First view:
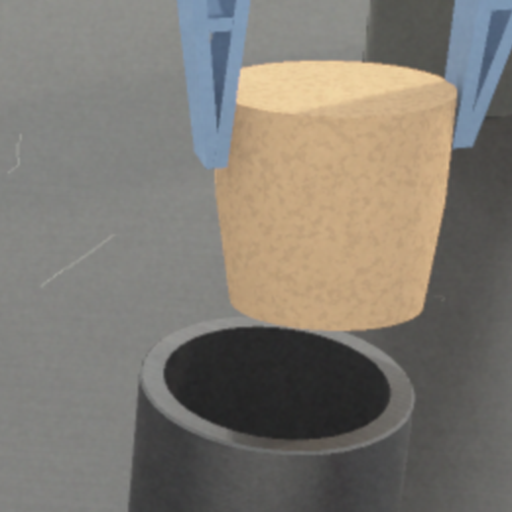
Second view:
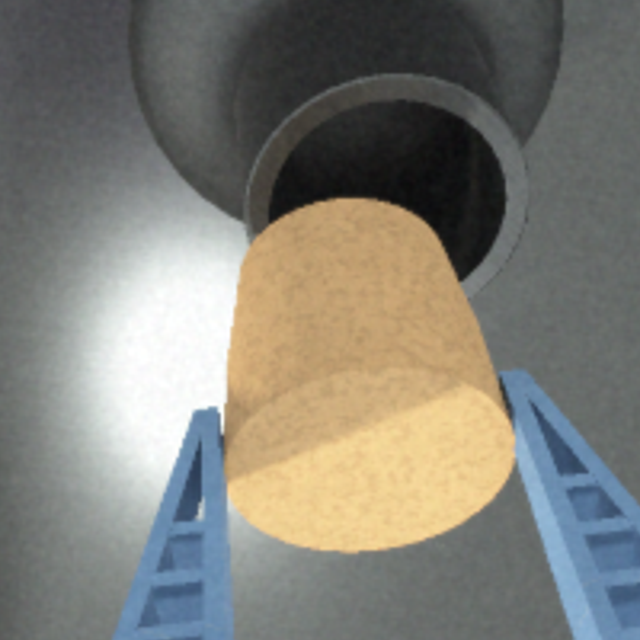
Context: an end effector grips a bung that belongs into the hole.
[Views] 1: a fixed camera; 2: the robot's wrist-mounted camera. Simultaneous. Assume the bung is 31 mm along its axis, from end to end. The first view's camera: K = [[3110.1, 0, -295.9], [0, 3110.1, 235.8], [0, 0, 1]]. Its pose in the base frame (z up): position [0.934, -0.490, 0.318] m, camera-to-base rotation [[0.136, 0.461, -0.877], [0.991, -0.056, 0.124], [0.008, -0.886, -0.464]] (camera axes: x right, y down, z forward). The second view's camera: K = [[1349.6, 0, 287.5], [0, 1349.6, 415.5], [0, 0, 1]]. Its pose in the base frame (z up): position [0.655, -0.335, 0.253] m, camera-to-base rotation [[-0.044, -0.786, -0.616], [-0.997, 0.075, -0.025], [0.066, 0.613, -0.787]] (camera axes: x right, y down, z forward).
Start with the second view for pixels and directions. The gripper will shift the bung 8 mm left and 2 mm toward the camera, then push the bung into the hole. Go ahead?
No. That move goes the wrong way. Tilt the bung's rear end 12° toward the camera, pivoting on its leading end. Shift the bung 8 mm right and 2 mm toward the camera. Then slide it straight in.
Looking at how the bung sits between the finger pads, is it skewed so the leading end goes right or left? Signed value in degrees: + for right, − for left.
+1
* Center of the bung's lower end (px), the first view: [325, 301]
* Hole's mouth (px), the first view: [276, 381]
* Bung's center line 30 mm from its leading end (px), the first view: [333, 97]
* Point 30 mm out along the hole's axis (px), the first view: [296, 194]
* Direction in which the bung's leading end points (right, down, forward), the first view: [0.02, 0.96, 0.28]
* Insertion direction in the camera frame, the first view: [-0.01, 0.89, 0.46]
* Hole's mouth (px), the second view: [388, 211]
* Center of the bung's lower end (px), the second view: [342, 278]
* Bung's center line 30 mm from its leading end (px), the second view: [368, 458]
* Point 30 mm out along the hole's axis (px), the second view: [419, 336]
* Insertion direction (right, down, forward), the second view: [-0.07, -0.61, 0.79]
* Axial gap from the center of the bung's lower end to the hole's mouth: 11 mm
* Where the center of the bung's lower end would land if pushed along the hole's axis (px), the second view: [334, 236]
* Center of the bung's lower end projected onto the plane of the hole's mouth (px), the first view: [318, 366]
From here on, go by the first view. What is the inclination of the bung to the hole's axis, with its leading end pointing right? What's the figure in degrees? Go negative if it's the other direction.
+4
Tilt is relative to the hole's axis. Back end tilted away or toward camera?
away
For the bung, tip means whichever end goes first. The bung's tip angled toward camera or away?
toward
